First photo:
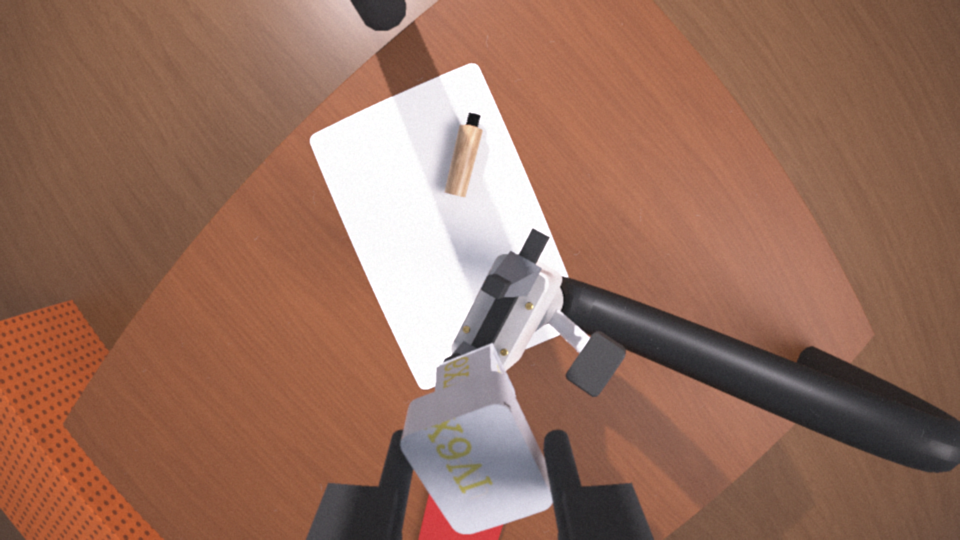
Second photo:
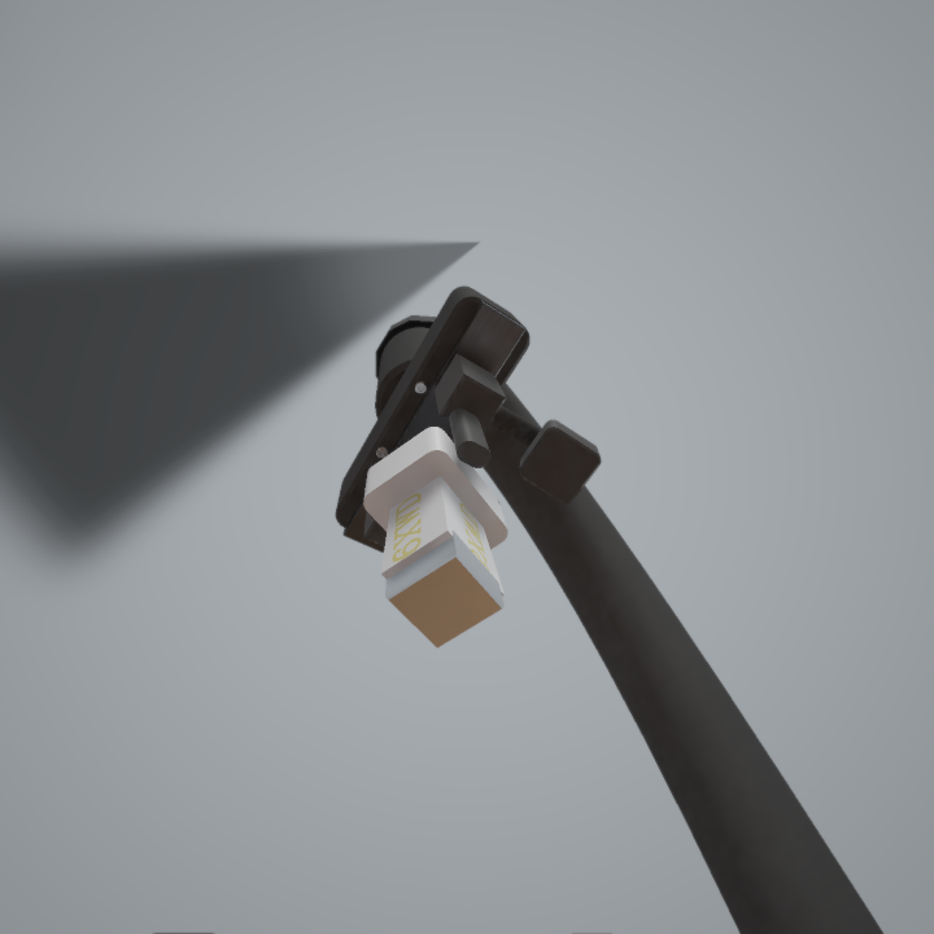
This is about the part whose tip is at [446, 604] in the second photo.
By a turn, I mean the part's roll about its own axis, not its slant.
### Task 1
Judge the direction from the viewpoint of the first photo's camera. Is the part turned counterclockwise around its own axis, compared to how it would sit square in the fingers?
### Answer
yes
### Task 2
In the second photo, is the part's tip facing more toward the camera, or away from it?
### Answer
toward
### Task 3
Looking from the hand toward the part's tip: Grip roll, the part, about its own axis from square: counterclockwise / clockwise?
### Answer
counterclockwise
